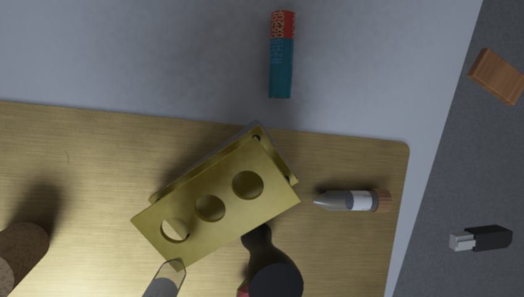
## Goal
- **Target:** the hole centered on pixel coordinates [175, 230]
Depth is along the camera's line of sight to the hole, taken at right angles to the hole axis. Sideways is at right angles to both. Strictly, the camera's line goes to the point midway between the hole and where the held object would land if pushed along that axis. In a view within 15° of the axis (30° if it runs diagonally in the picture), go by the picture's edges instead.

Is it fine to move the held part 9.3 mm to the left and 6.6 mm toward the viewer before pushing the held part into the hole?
No. Swing the held part's back end 10° away from the viewer, pivoting on its tip. Then make that move, and push it straight in.
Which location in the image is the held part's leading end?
[179, 260]
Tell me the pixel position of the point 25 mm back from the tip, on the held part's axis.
[163, 289]
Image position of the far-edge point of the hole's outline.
[169, 241]
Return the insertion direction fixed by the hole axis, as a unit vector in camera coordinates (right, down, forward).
[0.05, -0.32, 0.94]
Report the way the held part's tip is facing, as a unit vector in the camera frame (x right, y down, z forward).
[0.00, -0.16, 0.99]
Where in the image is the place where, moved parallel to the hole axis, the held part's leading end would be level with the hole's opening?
[185, 246]
